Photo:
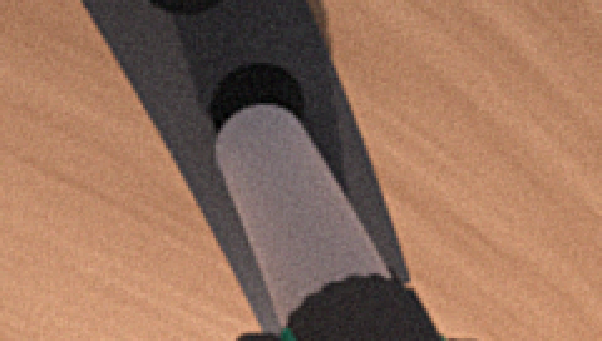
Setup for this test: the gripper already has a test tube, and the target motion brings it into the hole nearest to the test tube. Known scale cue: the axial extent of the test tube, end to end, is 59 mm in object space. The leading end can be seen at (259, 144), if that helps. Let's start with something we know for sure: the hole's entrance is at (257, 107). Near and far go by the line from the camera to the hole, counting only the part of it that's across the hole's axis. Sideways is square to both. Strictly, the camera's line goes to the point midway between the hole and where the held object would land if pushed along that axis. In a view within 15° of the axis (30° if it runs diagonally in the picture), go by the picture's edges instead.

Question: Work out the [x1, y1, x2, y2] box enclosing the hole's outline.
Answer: [209, 62, 304, 151]
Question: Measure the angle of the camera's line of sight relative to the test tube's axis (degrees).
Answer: 30.3
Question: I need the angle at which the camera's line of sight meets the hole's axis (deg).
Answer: 28.2
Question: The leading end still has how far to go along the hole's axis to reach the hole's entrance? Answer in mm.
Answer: 3 mm
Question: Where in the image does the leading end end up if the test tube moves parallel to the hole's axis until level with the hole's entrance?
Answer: (254, 134)
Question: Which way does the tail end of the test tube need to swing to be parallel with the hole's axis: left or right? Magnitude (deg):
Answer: 0.1 degrees right
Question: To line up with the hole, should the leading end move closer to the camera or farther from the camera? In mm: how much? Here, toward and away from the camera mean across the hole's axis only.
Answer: 4 mm closer
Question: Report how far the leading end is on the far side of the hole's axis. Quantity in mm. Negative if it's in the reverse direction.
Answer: 4
